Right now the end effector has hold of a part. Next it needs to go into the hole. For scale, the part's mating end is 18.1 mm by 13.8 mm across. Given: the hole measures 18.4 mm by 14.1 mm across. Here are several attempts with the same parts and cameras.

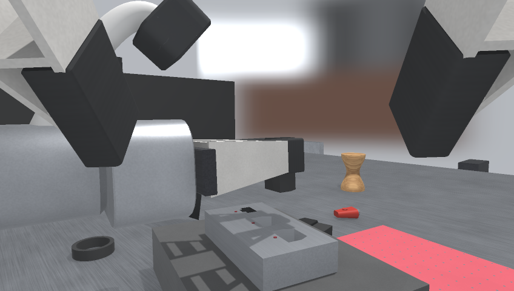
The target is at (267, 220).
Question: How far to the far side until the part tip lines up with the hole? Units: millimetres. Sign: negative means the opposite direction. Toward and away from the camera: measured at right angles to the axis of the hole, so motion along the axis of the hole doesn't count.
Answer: -6.1
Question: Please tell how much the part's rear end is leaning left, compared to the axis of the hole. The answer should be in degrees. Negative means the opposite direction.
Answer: +2
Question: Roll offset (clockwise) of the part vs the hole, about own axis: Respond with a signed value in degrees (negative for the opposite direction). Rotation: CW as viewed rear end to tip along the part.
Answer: -3

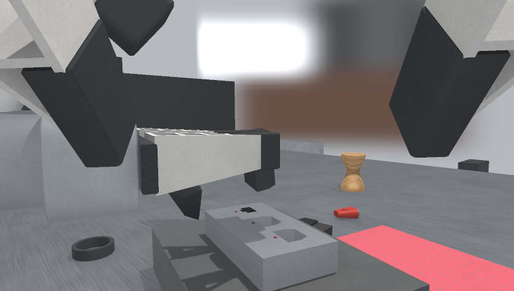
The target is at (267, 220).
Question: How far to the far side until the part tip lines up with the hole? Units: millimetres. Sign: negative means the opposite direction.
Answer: +1.9
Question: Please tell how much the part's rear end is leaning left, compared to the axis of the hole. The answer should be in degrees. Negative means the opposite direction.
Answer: +4
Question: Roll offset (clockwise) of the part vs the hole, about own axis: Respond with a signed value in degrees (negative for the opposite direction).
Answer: +2
